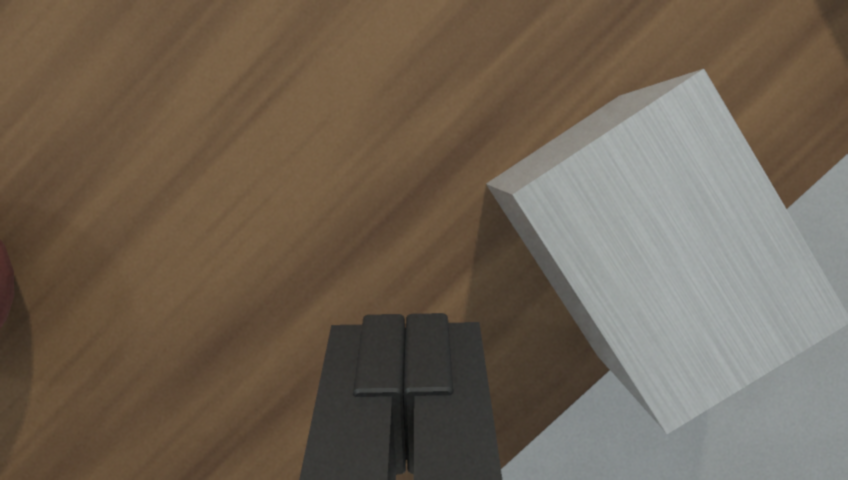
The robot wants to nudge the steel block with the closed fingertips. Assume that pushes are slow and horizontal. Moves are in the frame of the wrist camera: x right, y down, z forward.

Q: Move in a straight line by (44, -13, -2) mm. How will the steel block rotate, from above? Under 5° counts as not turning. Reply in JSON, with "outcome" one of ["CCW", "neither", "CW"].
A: {"outcome": "CCW"}

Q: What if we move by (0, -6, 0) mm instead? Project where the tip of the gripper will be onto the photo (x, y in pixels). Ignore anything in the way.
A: (406, 324)

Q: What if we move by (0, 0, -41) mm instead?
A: (398, 407)

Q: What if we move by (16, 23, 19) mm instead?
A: (476, 433)

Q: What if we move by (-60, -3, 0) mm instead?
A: (123, 339)

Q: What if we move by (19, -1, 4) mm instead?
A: (494, 348)
